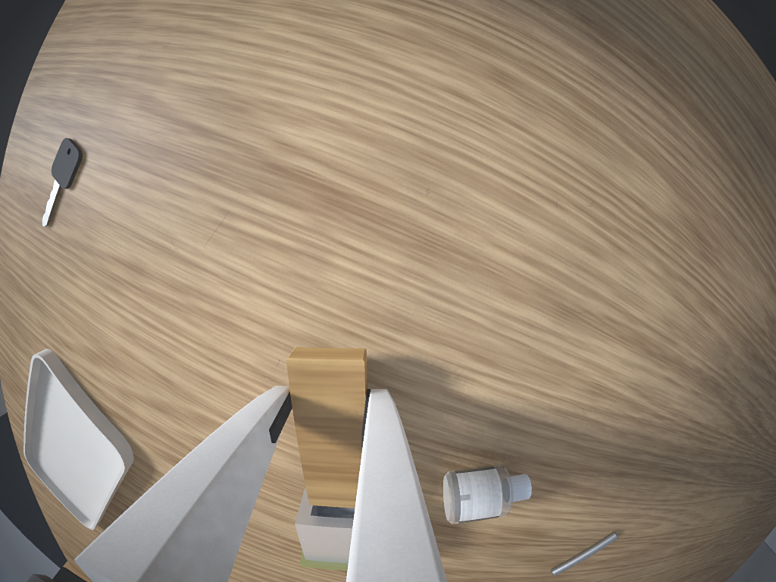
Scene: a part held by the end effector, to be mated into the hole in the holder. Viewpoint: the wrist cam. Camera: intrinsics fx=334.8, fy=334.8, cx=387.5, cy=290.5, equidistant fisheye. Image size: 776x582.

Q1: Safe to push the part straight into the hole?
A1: Yes. It's lined up and straight, so push it straight in.
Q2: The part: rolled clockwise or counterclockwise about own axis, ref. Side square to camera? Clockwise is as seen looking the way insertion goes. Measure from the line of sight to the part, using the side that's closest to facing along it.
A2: clockwise
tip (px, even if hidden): (340, 499)
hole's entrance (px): (342, 508)
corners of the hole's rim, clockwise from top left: (314, 497), (372, 500), (371, 519), (310, 515)
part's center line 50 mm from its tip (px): (332, 421)
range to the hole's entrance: 18.6 cm
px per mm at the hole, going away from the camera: 1.4
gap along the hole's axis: 8 mm
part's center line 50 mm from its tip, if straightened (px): (332, 420)
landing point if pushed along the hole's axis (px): (342, 508)
